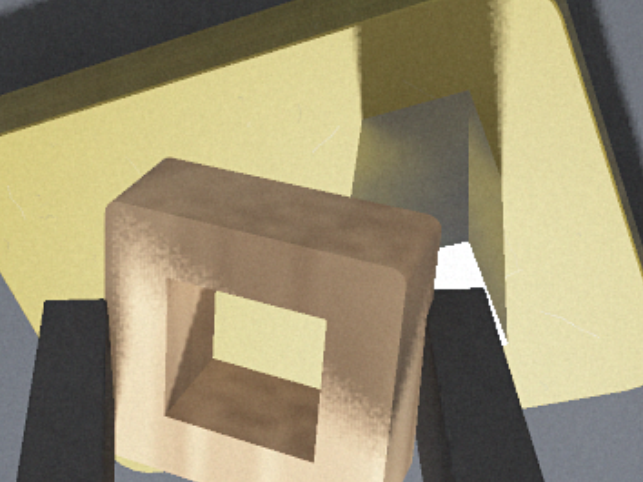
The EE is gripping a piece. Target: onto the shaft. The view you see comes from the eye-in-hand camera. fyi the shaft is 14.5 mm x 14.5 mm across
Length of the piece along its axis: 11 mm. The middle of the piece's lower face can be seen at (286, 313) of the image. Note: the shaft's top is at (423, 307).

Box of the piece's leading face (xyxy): [155, 153, 444, 471]
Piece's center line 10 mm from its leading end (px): (246, 363)
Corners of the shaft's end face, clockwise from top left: (339, 271), (468, 241), (507, 343), (383, 368)
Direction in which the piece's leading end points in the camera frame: [0.45, -0.37, 0.81]
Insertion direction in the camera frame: [0.21, -0.54, 0.82]
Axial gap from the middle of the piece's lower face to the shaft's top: 17.3 mm
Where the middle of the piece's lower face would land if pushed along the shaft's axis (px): (305, 213)
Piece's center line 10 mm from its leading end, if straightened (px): (272, 381)
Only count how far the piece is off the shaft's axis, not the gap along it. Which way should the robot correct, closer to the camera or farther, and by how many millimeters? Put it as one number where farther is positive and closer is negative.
+10.7 mm
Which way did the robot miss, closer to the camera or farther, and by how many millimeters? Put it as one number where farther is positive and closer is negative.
-10.7 mm
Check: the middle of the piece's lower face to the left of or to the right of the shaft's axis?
Left
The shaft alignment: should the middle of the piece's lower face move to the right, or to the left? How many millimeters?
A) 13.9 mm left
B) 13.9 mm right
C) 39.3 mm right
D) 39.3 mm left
B
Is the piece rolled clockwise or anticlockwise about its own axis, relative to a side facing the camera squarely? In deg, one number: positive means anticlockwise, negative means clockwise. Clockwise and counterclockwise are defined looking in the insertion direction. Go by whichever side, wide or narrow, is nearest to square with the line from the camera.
29
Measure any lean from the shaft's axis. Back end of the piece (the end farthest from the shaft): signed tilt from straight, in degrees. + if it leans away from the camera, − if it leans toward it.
-8°
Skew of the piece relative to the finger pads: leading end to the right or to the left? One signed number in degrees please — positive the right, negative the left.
26
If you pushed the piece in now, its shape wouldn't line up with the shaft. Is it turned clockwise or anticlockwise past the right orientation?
It's turned clockwise past it.
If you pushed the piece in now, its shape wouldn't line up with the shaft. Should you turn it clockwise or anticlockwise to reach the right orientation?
Turn it anticlockwise.
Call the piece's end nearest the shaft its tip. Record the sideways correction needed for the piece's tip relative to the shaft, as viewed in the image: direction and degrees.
Left, 15°
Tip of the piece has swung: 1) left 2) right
2
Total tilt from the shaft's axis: 17°
